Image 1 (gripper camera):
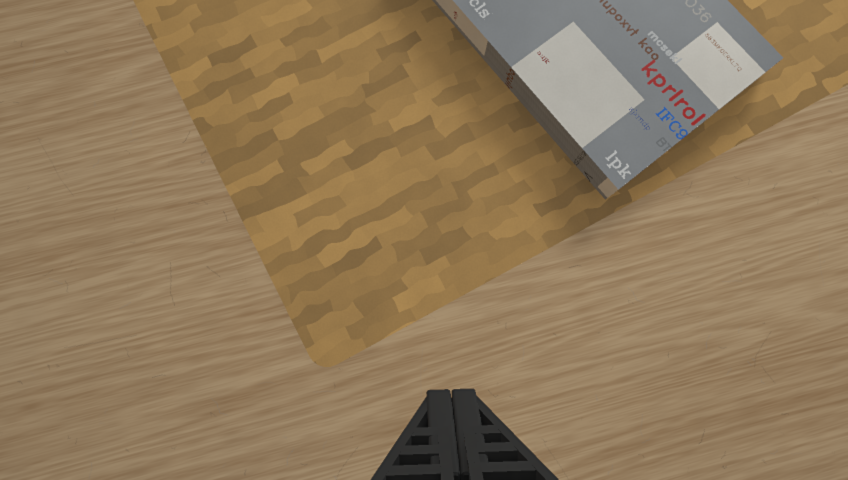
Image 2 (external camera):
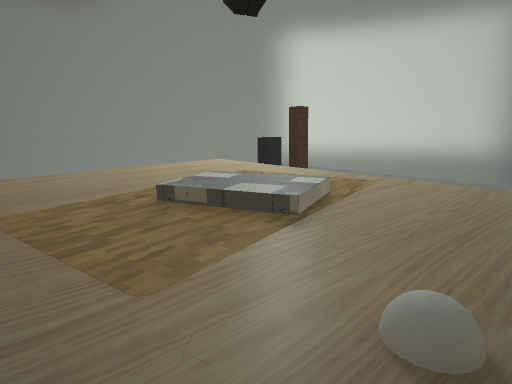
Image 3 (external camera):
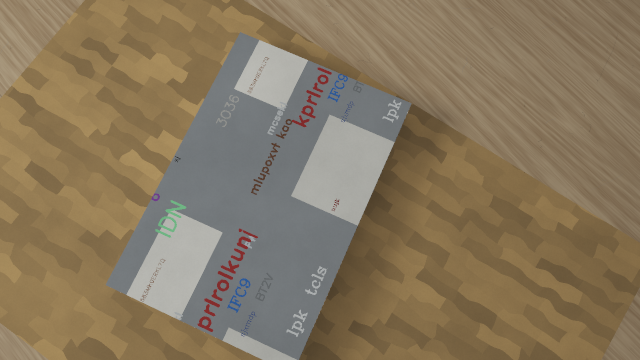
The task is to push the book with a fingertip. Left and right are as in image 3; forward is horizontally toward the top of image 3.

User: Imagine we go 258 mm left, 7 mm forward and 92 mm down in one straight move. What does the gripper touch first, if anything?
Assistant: Nothing
